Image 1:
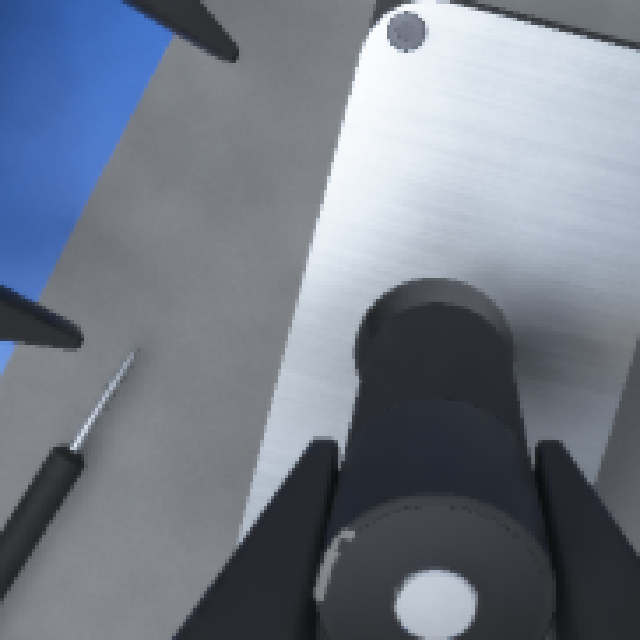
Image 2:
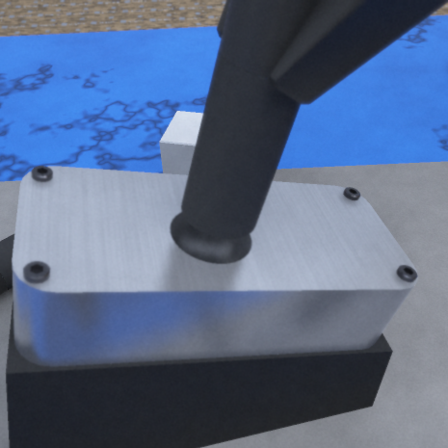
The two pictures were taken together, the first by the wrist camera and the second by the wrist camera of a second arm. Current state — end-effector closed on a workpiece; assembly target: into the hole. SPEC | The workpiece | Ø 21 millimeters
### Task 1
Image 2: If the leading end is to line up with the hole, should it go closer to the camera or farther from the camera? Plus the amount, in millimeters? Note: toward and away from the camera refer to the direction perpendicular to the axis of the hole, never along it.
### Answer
Closer, 1 mm
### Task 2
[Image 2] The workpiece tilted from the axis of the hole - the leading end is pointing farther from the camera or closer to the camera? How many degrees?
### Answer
0°
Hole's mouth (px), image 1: (434,354)
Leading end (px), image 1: (437,373)
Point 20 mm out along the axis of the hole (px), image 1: (433,396)
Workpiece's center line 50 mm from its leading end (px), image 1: (436,513)
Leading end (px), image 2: (218,214)
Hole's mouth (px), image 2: (211,234)
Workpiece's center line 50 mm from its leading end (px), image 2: (274,29)
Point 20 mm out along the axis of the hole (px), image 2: (229,175)
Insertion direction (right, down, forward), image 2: [-0.24, 0.75, 0.61]
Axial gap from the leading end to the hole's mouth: 7 mm
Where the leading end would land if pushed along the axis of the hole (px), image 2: (213,232)
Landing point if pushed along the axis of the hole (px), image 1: (438,359)
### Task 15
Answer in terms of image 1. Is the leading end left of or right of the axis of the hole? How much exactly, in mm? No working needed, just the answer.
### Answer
Right, 1 mm
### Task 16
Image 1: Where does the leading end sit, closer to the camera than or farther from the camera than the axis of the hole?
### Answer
Farther
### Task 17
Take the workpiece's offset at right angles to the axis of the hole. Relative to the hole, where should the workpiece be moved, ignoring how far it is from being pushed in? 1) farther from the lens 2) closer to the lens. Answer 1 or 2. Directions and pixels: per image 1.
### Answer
2
